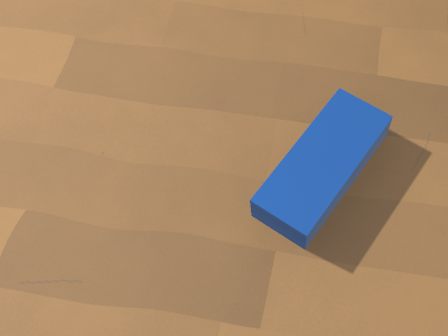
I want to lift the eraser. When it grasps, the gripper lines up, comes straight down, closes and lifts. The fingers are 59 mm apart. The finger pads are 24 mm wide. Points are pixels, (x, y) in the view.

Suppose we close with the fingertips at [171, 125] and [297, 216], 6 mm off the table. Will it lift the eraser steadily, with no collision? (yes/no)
no
